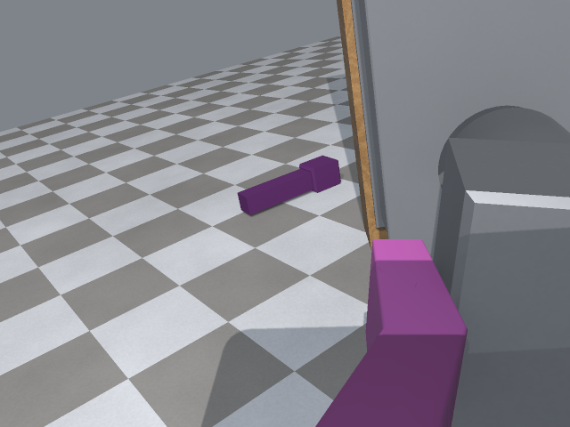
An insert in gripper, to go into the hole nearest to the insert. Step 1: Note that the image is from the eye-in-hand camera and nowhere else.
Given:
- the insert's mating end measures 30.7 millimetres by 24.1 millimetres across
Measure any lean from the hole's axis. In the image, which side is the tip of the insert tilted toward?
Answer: Right
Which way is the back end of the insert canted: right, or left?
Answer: It's canted left.
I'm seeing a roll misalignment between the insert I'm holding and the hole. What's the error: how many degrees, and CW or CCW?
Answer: 10° CW
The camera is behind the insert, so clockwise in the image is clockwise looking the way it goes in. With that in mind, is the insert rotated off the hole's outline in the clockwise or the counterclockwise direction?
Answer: It's rotated off in the clockwise direction.
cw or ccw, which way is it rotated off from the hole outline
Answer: cw
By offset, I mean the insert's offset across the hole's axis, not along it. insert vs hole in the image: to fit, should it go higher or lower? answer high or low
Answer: low
